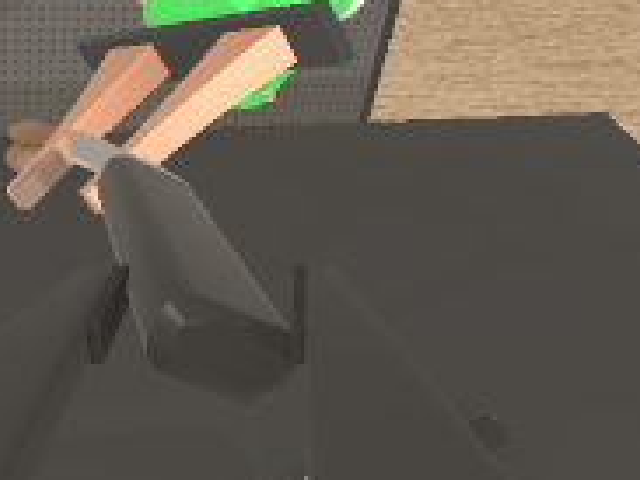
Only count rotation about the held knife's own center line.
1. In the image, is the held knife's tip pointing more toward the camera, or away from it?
Away

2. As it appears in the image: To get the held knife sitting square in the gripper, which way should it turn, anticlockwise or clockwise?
Anticlockwise
